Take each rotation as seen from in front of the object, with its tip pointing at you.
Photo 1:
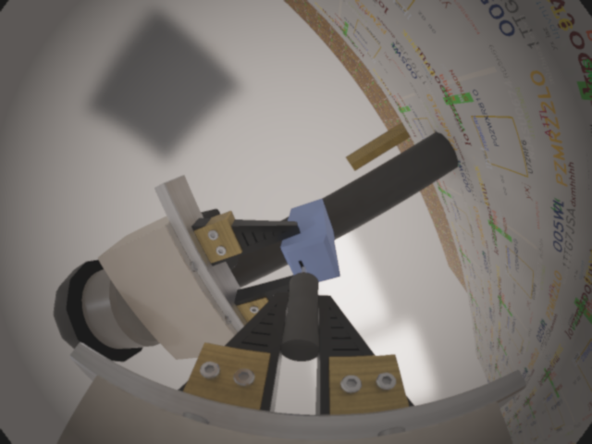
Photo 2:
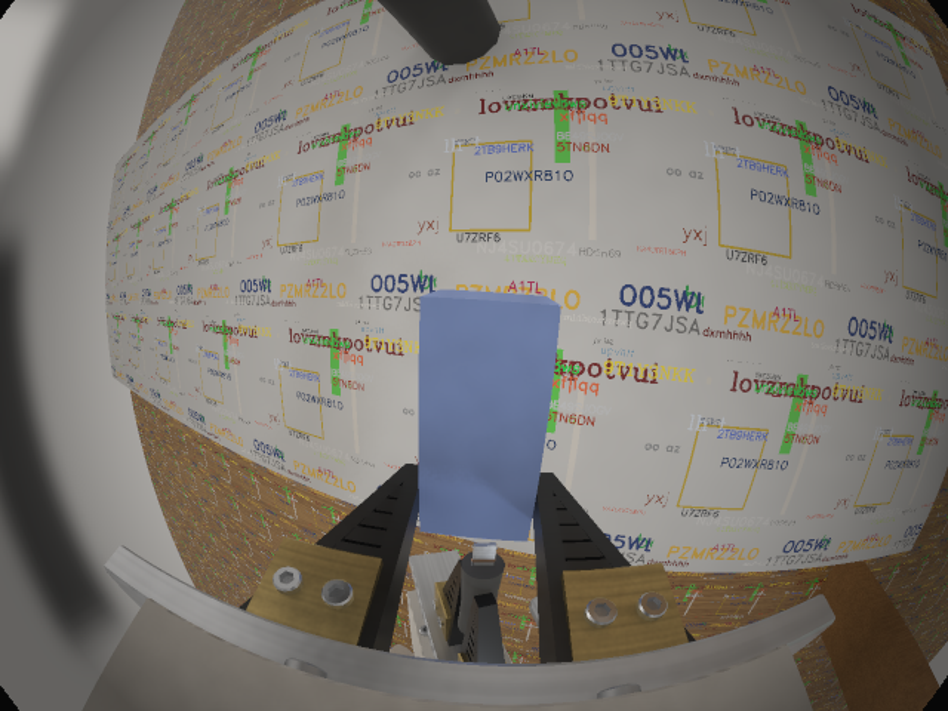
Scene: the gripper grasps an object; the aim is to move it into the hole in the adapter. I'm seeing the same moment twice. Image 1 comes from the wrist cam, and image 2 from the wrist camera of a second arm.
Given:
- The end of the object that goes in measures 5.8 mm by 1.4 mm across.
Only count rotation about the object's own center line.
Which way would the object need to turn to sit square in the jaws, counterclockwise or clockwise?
Counterclockwise
